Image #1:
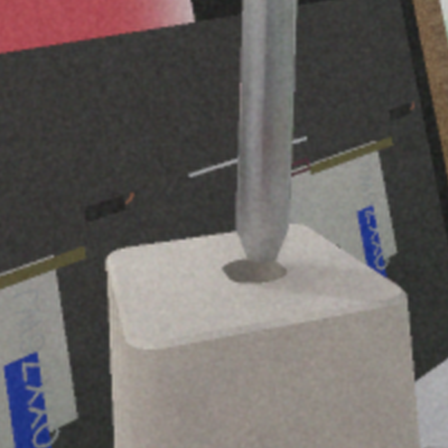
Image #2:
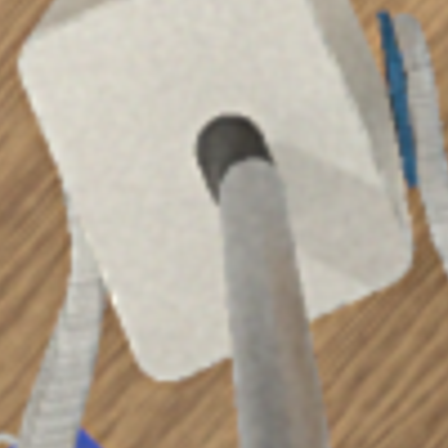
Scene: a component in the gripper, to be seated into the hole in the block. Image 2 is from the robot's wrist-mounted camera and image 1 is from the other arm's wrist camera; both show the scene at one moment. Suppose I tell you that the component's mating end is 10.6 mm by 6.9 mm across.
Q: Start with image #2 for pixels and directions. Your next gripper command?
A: Tilt the component's tail end 7.5 degrees to the left and 5.2 degrees toward the viewer, pivoting on its leading end. Twist it 21.5 degrees anticlockwise, as seen from its tail end. Shift the component 2 mm to the left and 1 mm toward the viewer. Then guide it straight in.
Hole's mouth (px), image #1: [254, 269]
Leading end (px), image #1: [262, 252]
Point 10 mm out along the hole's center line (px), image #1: [249, 194]
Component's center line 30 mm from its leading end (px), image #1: [269, 29]
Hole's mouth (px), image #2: [236, 164]
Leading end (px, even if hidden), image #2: [249, 188]
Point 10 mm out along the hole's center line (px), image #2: [231, 201]
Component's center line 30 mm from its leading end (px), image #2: [272, 358]
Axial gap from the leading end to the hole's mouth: 3 mm
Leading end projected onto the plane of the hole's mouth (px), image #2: [250, 179]
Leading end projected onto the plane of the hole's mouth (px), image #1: [263, 273]
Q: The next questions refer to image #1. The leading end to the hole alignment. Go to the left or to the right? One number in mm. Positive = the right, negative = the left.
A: -1
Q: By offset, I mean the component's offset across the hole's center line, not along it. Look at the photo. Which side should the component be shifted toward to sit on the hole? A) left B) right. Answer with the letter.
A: A
